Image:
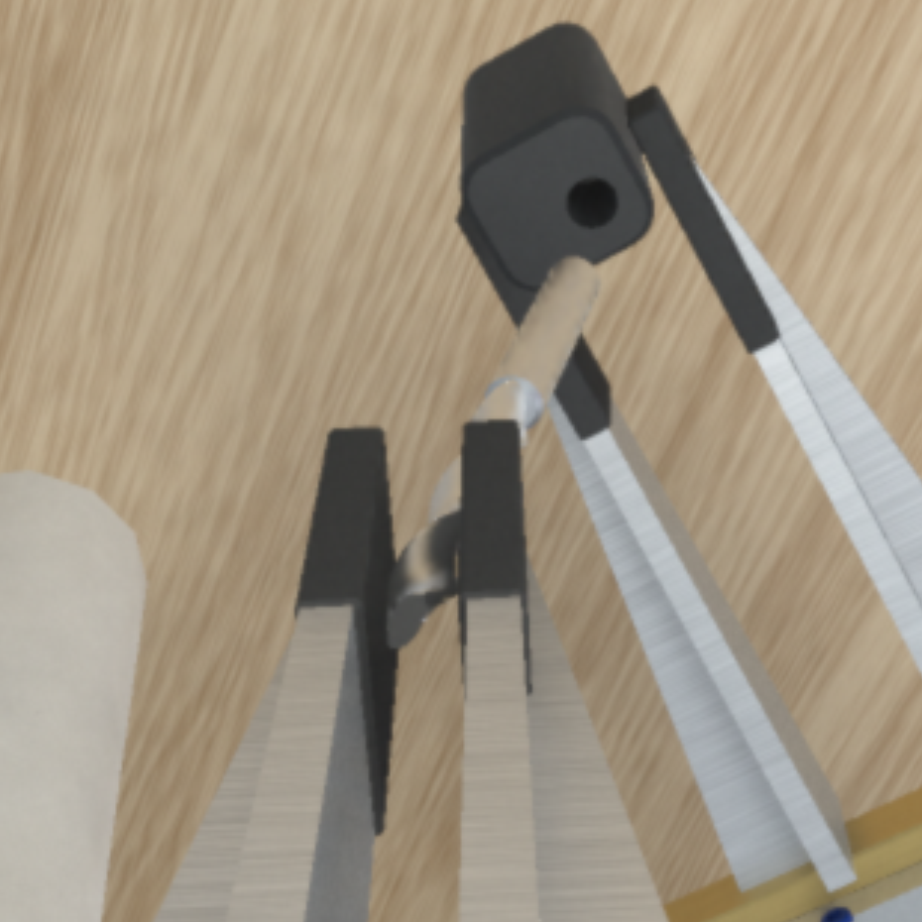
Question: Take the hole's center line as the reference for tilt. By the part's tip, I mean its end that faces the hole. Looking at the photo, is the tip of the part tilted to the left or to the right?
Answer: To the right.

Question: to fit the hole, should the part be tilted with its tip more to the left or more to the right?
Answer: left

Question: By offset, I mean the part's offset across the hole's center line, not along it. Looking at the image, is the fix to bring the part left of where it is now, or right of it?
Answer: The fix is to bring it right.

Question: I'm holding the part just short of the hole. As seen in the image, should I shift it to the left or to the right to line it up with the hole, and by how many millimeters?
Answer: To the right, 3.3 mm

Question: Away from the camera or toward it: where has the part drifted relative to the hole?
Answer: Away from it

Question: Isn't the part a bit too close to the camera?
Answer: No
